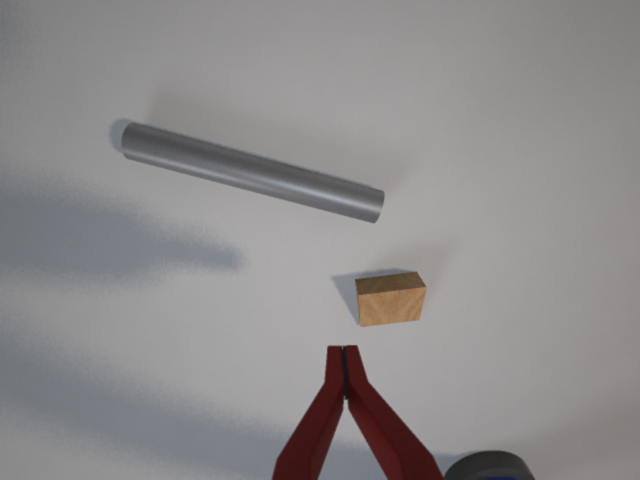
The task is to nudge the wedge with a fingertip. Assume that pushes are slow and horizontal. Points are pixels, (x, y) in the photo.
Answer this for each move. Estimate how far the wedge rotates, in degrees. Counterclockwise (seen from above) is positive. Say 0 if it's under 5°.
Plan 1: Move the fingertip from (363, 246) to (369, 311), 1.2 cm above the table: 48
